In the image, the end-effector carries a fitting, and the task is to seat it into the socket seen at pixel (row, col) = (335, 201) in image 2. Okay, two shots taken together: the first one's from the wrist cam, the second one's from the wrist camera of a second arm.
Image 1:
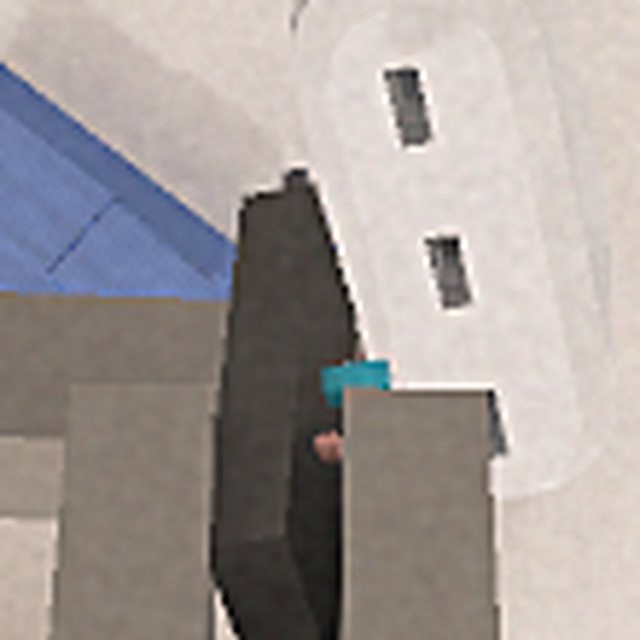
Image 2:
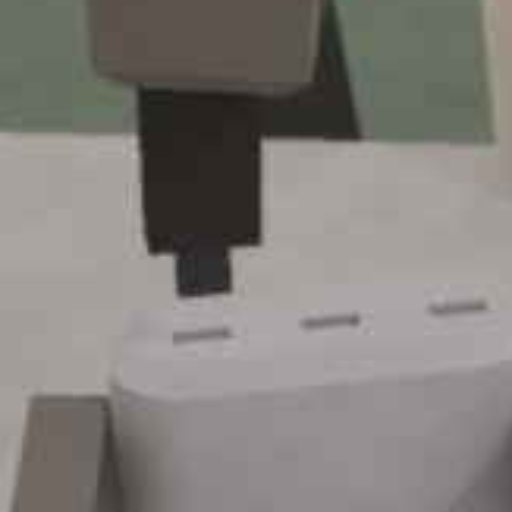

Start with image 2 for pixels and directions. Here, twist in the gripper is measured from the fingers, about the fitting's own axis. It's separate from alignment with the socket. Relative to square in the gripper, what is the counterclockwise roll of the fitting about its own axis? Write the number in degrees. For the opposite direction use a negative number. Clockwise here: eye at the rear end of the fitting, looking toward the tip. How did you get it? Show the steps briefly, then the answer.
Across its tip, its midline runs from (176, 294) to (230, 289)
Square in the fingers, that would run from (176, 290) to (231, 293)
So it's rolled about 16° counterclockwise
=> 16

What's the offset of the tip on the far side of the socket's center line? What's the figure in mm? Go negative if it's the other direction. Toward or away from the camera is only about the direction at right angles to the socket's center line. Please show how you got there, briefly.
Image 2: tip at (203, 292), socket at (201, 335)
Image 1: tip at (305, 200), socket at (409, 107)
Let g be the gap along the axis, d the offset away from image 2's camera, and s the offset to the right in image 2
s ≈ 0.4 mm
In image 2 it looks 3.2 mm out along the axis: 0.85 g + 0.53 d = 3.2
In image 1 it looks -5.0 mm across the axis (right is positive): 0.99 d + 0.15 s = -5.0
Solving: g = 7.0 mm, d = -5.1 mm
=> -5.1

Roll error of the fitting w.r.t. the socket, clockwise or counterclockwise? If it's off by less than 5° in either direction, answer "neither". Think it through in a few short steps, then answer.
Across its tip, its midline runs from (176, 294) to (230, 289)
Matched to the socket, that would run from (176, 294) to (231, 290)
So it's rolled about 2° counterclockwise
=> neither

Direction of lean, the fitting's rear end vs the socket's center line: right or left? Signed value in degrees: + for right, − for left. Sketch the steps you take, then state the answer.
Tip at (203, 292)
10 mm back along its center line: (200, 173)
If it were straight, that would be at (195, 172)
The difference has a component of 4.5 px right
At about 13.88 px/mm, that's 4.5 / 13.88 = 0.3 mm
Its rear end leans asin(0.3 / 10) = 2° that way, so its tip points left
=> 2
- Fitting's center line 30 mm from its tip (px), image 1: (268, 611)
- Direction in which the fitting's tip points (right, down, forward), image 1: [0.04, -0.69, 0.72]
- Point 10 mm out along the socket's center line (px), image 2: (193, 224)
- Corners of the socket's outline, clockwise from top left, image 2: (170, 332), (229, 326), (231, 338), (173, 344)
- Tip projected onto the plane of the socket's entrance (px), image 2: (208, 370)
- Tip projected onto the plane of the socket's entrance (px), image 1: (311, 123)
